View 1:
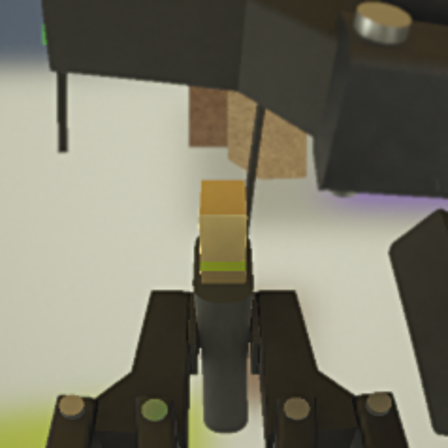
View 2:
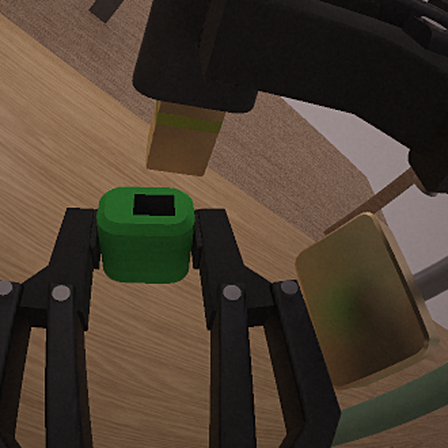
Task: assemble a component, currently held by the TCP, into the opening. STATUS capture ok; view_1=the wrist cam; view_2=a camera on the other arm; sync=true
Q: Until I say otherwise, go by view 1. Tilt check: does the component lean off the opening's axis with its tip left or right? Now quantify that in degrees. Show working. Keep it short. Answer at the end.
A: Tip at (222, 196)
50 mm back along its center line: (224, 358)
If it were straight, that would be at (205, 331)
The difference has a component of 17.4 px right
At about 3.97 px/mm, that's 17.4 / 3.97 = 4.4 mm
Its tail end leans asin(4.4 / 50) = 5° that way, so its tip points left
Answer: left, 5 degrees
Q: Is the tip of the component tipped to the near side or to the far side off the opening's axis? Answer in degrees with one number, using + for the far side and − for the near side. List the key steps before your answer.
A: Tip at (222, 196)
50 mm back along its center line: (224, 358)
If it were straight, that would be at (205, 331)
The difference has a component of 28.5 px to the near side
At about 3.44 px/mm, that's 28.5 / 3.44 = 8.3 mm
Its tail end leans asin(8.3 / 50) = 10° that way, so its tip points to the far side
Answer: 10
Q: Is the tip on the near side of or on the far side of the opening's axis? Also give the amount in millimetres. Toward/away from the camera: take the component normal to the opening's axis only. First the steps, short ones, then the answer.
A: View 1: tip at (222, 196), opening at (124, 32)
View 2: tip at (174, 159), opening at (154, 204)
Let g be the gap along the axis, d the offset away from view 1's camera, and s the offset to the right in view 1
s ≈ 18.2 mm
In view 1 it looks 29.6 mm out along the axis: 0.88 g - 0.47 d + 0.06 s = 29.6
In view 2 it looks 3.8 mm across the axis (right is positive): -1.0 d - 0.04 s = 3.8
Solving: g = 30.0 mm, d = -4.5 mm
Answer: near side, 4.5 mm
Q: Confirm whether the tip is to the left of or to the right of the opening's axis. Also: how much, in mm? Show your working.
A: Tip at (222, 196), opening at (124, 32)
Gap along the axis ≈ 29.8 mm
Pushed straight in, it lands at (242, 55)
Its miss has a component of 119.7 px right
Scale that way ≈ 6.57 px/mm
Offset = 119.7 / 6.57 = 18.2 mm
Answer: right, 18.2 mm
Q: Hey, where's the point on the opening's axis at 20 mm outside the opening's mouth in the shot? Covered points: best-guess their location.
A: (125, 133)
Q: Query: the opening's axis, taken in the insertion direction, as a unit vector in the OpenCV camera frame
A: [0.16, -0.76, -0.63]
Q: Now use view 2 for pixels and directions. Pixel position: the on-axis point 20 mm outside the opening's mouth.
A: (155, 147)
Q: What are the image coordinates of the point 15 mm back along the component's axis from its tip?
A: (191, 97)
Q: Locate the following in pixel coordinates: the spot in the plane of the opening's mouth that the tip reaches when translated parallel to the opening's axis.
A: (168, 254)
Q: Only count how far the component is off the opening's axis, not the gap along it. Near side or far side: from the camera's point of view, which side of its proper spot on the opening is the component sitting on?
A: Near side
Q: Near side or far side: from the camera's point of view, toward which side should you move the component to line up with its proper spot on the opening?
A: Far side
